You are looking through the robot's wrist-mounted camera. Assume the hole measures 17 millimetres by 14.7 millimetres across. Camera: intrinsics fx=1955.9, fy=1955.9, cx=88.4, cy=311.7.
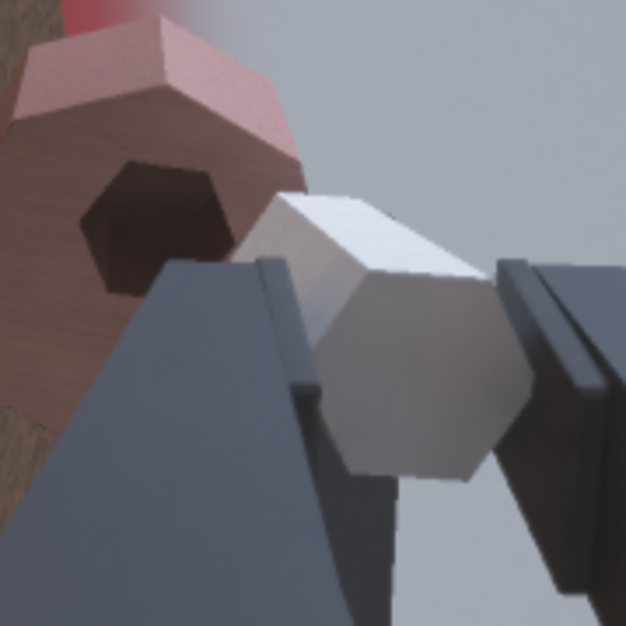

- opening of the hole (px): (157, 233)
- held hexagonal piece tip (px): (311, 265)
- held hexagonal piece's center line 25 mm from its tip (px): (343, 298)
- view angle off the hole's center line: 16°
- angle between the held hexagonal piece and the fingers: 11°
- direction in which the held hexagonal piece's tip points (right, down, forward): [0.00, -0.14, 0.99]
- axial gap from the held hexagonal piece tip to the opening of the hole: 8 mm
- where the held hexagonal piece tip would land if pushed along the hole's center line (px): (304, 243)
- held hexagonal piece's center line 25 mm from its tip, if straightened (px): (336, 347)
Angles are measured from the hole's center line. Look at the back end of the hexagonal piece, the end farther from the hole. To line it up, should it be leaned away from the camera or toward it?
Away
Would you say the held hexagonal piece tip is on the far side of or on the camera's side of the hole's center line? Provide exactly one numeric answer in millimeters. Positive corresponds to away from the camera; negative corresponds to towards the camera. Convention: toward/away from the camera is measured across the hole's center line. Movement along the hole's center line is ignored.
4
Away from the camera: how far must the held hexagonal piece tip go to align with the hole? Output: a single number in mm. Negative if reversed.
-4
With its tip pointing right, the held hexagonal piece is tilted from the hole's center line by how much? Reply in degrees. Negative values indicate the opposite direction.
-3
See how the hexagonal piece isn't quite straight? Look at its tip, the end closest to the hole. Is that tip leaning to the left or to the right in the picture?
Left
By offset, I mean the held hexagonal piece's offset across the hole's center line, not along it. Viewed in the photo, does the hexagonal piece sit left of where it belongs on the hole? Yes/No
No
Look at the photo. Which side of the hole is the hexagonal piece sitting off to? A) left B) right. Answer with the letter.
B
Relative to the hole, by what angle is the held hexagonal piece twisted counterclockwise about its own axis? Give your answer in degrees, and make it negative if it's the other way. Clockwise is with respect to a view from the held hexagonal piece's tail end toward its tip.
4
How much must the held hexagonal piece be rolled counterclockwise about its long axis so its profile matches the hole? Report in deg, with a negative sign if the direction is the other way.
-4
